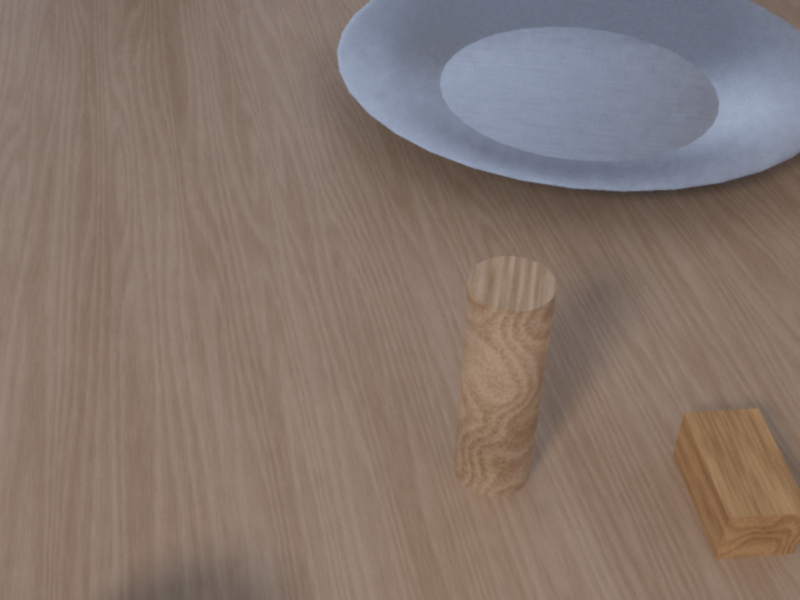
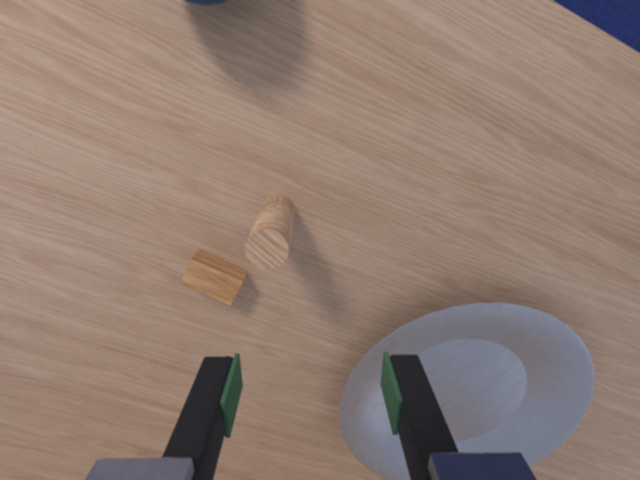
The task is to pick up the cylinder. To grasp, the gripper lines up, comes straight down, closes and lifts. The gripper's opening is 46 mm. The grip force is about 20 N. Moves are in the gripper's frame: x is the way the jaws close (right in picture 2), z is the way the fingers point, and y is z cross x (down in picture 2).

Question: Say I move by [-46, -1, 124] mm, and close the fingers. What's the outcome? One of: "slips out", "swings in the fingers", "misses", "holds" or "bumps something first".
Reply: bumps something first
